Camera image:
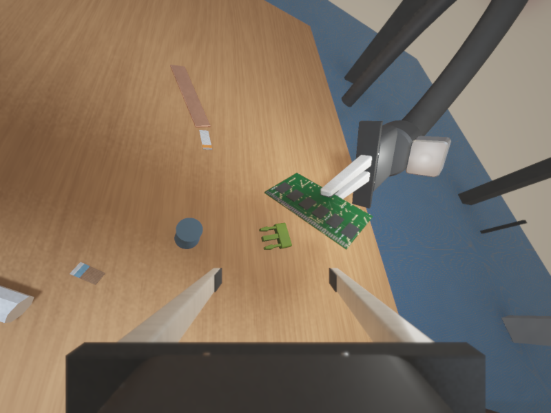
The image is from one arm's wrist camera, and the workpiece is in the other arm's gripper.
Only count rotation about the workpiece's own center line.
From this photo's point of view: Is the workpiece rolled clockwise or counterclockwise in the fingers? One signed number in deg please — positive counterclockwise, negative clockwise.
-18
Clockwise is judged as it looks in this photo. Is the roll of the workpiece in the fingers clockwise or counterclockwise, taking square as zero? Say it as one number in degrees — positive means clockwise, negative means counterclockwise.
+18
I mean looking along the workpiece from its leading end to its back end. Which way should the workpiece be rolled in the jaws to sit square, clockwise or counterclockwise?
Counterclockwise
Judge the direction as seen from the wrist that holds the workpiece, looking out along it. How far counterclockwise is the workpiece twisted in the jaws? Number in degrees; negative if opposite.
+18
